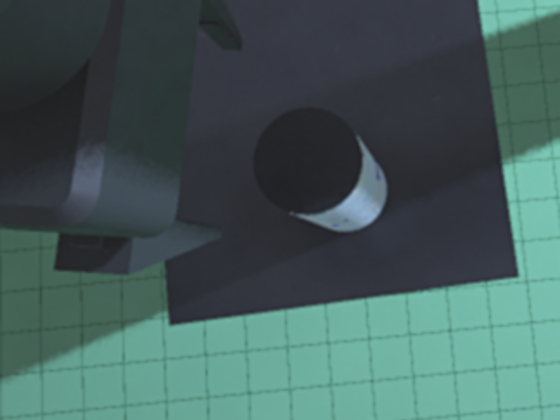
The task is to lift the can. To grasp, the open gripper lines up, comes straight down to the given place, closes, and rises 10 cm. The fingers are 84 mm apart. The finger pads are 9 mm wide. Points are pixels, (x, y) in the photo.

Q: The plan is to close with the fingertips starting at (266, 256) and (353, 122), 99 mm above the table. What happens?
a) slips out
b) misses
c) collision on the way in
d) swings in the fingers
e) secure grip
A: e
